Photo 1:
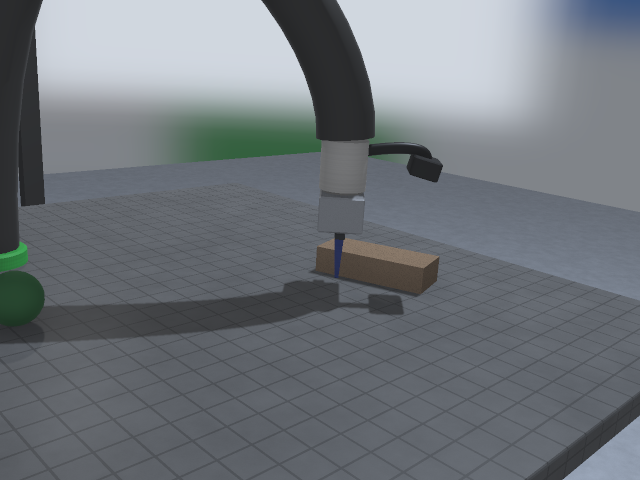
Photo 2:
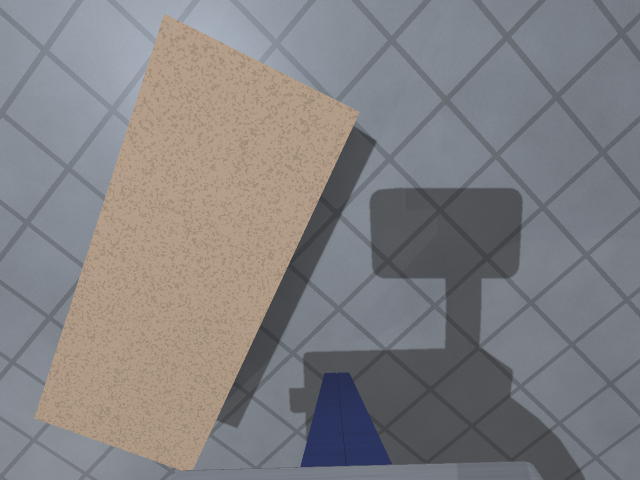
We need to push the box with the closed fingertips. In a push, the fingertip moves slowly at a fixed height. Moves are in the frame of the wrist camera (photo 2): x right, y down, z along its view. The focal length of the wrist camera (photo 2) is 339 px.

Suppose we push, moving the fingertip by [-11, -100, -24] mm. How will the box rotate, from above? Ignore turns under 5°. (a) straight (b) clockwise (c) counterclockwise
c

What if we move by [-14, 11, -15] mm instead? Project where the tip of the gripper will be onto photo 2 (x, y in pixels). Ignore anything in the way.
[304, 417]

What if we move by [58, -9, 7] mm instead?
[460, 351]

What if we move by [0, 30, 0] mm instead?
[336, 443]

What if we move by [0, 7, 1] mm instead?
[336, 391]

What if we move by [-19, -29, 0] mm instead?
[294, 310]
